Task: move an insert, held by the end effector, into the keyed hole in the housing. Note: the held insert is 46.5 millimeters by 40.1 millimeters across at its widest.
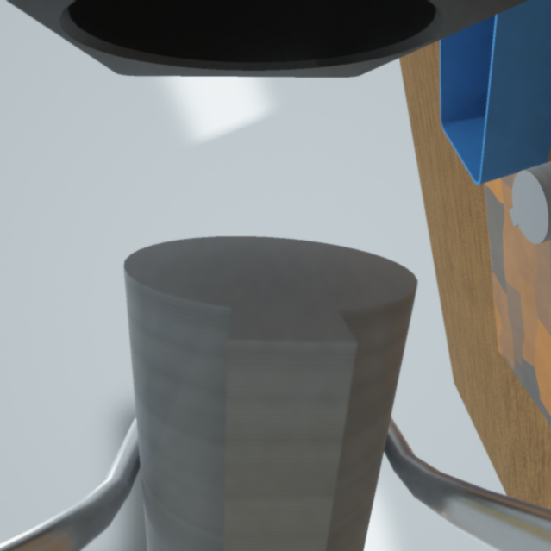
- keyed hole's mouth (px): (257, 41)
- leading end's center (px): (274, 261)
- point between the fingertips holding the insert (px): (261, 410)
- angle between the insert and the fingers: 93°
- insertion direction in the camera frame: [-0.02, -0.91, -0.41]
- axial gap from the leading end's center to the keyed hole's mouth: 27 mm
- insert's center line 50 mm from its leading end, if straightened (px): (281, 503)
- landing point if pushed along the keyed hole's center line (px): (267, 36)
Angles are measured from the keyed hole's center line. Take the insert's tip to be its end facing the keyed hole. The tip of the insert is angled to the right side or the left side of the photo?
It is angled to the right side.
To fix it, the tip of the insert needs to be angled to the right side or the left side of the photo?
It needs to be angled to the left side.
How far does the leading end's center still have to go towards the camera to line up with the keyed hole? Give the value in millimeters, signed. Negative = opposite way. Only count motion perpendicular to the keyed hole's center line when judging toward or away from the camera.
-3
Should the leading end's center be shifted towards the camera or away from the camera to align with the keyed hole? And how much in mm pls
away, 3 mm
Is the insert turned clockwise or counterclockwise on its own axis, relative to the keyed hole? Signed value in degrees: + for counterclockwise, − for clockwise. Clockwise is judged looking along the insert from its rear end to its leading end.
5
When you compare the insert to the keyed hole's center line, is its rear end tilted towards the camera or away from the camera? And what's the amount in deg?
towards, 3°
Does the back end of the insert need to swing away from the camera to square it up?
Yes
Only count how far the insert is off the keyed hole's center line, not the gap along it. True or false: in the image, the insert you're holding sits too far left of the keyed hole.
False
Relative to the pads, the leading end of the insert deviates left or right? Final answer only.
right
